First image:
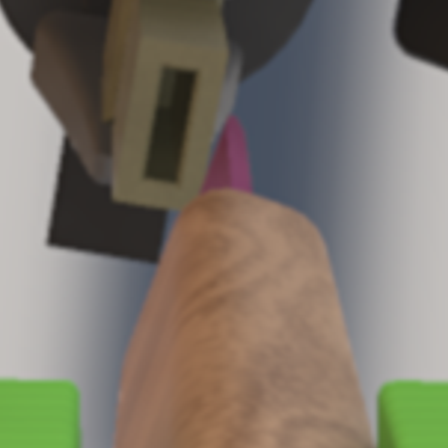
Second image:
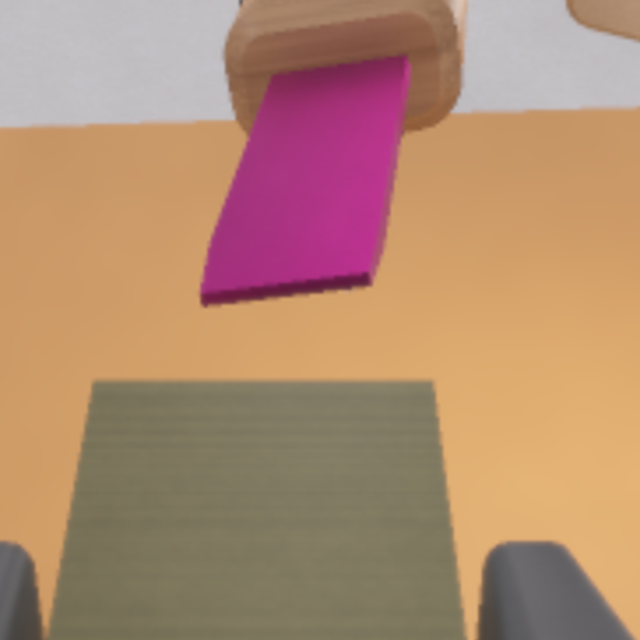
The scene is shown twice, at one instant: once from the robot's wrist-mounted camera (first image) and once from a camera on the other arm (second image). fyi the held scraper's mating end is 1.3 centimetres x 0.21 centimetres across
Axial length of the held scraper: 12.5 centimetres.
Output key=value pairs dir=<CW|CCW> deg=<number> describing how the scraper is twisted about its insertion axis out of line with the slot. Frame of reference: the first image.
dir=CW deg=10
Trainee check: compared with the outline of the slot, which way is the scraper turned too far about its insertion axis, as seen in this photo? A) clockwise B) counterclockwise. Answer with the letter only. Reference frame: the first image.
A
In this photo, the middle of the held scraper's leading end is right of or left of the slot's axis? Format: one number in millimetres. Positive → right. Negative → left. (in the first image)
4.9
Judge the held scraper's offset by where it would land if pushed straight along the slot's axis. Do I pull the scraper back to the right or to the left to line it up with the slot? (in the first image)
left
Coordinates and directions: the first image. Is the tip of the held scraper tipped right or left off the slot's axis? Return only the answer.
right
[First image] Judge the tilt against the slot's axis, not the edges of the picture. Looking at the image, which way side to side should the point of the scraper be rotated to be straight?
Left
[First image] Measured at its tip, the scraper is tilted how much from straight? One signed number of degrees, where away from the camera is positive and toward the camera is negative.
+7°
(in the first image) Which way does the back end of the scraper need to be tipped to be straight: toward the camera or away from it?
The back end needs to be tipped away from the camera.
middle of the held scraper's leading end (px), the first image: (214, 164)
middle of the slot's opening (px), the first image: (169, 127)
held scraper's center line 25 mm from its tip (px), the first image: (217, 226)
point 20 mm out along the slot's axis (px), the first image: (174, 187)
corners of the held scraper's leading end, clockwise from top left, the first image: (228, 114), (237, 117), (201, 212), (192, 209)
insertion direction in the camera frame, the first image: [0.10, -0.26, 0.96]
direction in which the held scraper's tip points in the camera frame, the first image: [0.14, -0.15, 0.98]
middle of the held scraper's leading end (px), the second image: (284, 290)
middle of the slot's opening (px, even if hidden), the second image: (264, 453)
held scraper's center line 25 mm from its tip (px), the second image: (316, 167)
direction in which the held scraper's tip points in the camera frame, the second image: [-0.10, 0.62, -0.78]
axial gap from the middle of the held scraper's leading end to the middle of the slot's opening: 13.9 mm
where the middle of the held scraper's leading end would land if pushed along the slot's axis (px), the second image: (284, 390)
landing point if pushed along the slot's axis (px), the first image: (208, 123)
